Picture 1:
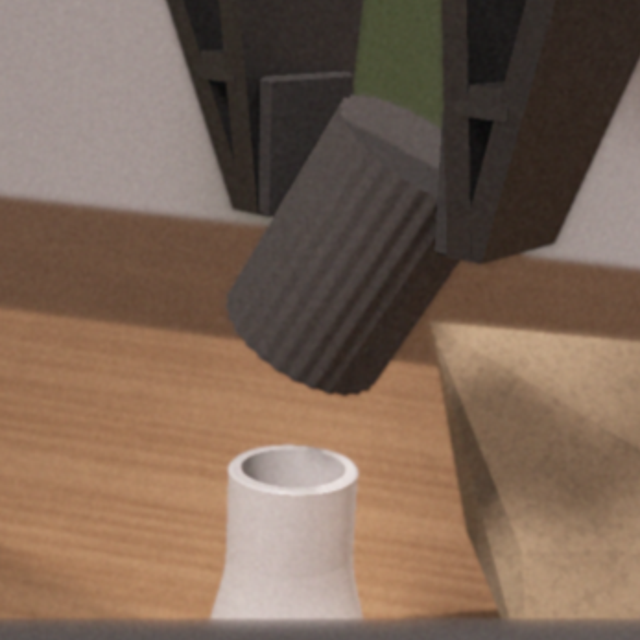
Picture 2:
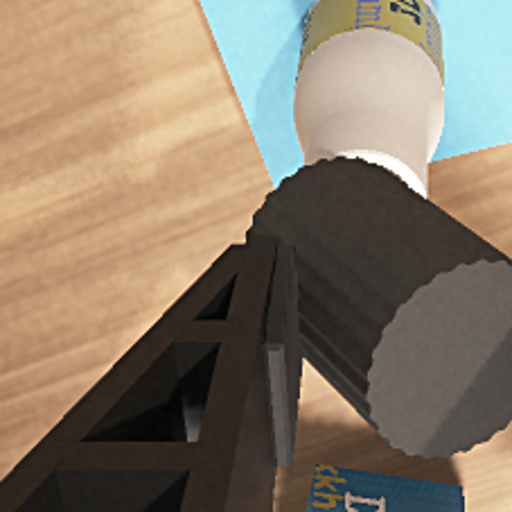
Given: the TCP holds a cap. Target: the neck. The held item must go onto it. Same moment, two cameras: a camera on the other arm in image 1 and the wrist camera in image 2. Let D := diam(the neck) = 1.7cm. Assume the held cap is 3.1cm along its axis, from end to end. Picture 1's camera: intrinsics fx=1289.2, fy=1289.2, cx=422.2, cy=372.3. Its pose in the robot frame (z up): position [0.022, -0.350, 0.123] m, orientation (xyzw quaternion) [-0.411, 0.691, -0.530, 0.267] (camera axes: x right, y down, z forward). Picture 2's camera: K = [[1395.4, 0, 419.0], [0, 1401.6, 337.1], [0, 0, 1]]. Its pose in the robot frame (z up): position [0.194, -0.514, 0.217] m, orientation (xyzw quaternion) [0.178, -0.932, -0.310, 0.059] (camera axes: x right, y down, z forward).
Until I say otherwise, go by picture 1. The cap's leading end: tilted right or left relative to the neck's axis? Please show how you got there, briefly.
Leading end at [303, 336]
30 mm back along its center line: [419, 156]
If it were straight, that would be at [312, 107]
The difference has a component of 106.4 px right
At about 8.04 px/mm, that's 106.4 / 8.04 = 13.2 mm
Its tail end leans asin(13.2 / 30) = 26° that way, so its leading end points left
Answer: left

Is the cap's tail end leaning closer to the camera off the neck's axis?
yes

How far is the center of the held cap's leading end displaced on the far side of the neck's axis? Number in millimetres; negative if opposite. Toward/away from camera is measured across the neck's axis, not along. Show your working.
Picture 1: leading end at [303, 336], neck at [293, 467]
Picture 2: leading end at [329, 246], neck at [362, 208]
Let g be the gap along the axis, d the offset away from picture 1's camera, and s the offset to the right in picture 1
s ≈ 0.6 mm
In picture 1 it looks 17.5 mm out along the axis: 0.93 g + 0.37 d = 17.5
In picture 2 it looks 4.8 mm out along the axis: 0.52 g - 0.59 d - 0.61 s = 4.8
Solving: g = 16.5 mm, d = 5.8 mm
Answer: +5.8

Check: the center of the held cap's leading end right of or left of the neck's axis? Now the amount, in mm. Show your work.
Leading end at [303, 336], neck at [293, 467]
Gap along the axis ≈ 16.5 mm
Pushed straight on, it lands at [298, 452]
Its miss has a component of 4.6 px right
Scale that way ≈ 7.45 px/mm
Offset = 4.6 / 7.45 = 0.6 mm
Answer: right, 0.6 mm
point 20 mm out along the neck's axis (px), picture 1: [299, 322]
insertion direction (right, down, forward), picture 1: [-0.07, 0.95, 0.29]
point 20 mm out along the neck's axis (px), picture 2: [357, 296]
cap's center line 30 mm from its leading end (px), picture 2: [460, 359]
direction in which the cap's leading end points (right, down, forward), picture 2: [-0.50, -0.44, 0.75]
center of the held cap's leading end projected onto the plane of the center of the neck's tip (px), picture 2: [335, 176]
